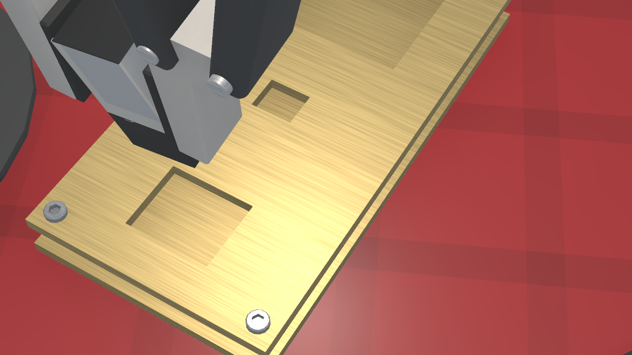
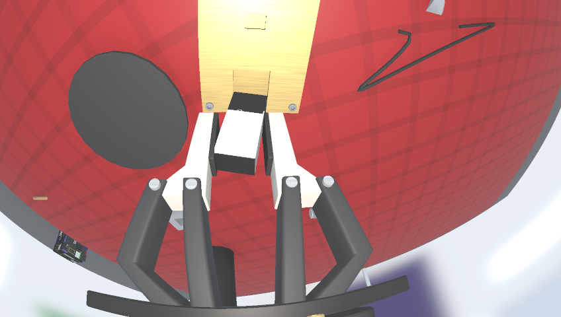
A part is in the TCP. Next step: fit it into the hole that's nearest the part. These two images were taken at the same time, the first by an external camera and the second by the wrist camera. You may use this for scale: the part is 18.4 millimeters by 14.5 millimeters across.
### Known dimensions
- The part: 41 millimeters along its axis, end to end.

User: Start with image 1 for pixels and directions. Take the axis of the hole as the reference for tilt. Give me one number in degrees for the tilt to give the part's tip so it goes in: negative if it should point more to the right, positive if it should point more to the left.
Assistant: +16.9°

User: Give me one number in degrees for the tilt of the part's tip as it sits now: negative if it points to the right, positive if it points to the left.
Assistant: -16.9°

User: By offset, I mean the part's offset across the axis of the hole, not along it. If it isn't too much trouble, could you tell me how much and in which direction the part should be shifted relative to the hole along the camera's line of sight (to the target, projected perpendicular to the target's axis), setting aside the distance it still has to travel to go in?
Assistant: 2.8 mm toward the camera

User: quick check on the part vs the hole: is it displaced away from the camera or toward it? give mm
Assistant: away from the camera, 2.8 mm

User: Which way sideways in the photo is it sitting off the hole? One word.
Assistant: right

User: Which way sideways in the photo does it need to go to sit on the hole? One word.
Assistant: left

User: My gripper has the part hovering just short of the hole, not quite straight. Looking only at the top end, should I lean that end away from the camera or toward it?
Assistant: Away from the camera.
